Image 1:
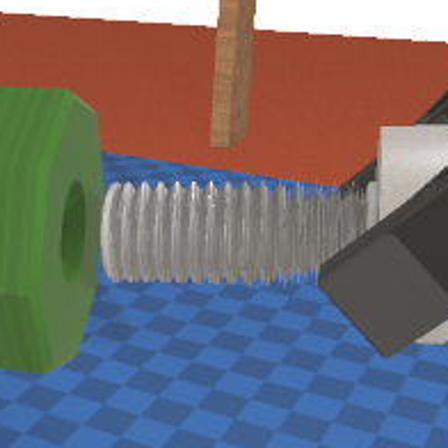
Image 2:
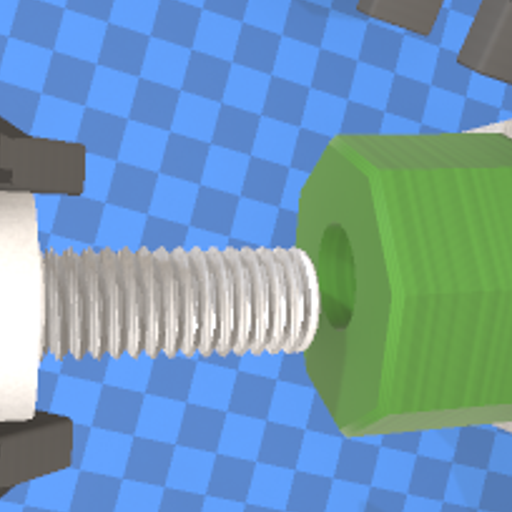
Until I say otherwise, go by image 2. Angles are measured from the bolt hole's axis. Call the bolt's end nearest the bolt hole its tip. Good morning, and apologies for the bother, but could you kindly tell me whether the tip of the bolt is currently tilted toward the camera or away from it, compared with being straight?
Away
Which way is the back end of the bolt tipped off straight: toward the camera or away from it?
The back end is tipped toward the camera.
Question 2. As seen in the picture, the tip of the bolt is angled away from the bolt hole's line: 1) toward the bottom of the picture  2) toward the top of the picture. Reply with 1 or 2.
1
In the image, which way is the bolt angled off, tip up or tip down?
Tip down
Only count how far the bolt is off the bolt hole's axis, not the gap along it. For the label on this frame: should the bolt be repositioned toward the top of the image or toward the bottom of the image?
Top
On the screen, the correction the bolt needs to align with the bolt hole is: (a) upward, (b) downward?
(a) upward
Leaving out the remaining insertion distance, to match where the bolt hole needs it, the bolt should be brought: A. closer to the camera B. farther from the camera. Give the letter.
A
